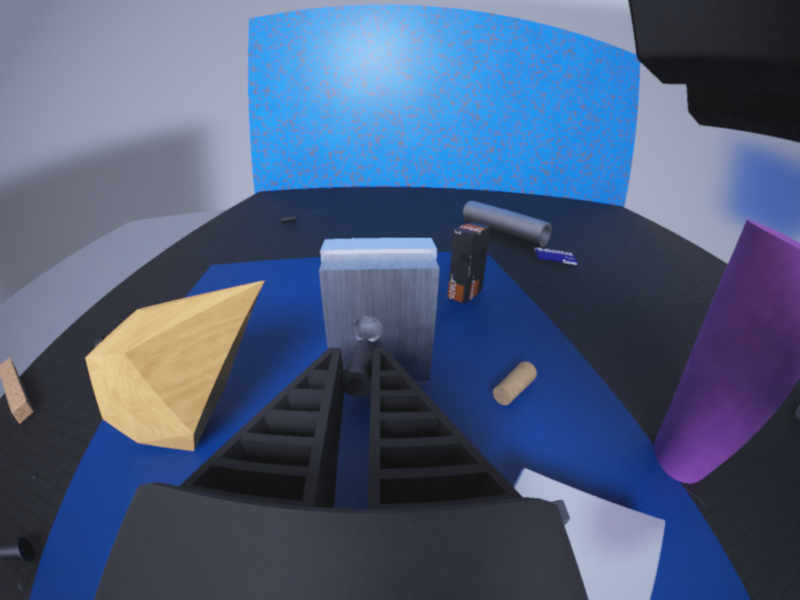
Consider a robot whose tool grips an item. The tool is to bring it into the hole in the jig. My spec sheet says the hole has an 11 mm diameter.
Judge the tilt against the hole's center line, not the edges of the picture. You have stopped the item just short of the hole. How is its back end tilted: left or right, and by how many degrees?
Left, 8°
